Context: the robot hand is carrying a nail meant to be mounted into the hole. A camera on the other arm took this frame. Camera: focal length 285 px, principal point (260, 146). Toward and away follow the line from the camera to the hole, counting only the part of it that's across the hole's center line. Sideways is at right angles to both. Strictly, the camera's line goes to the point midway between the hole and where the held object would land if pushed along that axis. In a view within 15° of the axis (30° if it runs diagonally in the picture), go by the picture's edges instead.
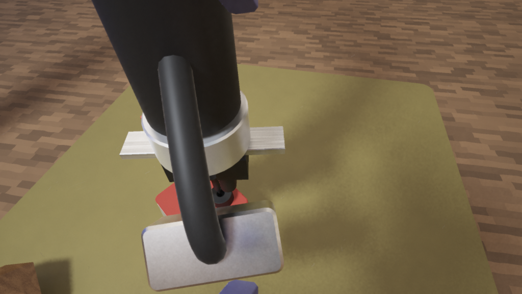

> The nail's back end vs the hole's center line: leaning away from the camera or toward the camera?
Away

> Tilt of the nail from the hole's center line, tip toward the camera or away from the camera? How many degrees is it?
Toward, 5°
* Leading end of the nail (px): (219, 193)
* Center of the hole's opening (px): (220, 193)
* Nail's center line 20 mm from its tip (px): (214, 178)
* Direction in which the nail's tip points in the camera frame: [0.12, 0.70, 0.71]
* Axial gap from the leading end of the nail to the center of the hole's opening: 0.2 mm
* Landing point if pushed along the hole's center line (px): (219, 193)
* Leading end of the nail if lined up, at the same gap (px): (220, 193)
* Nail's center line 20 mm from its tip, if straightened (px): (213, 180)
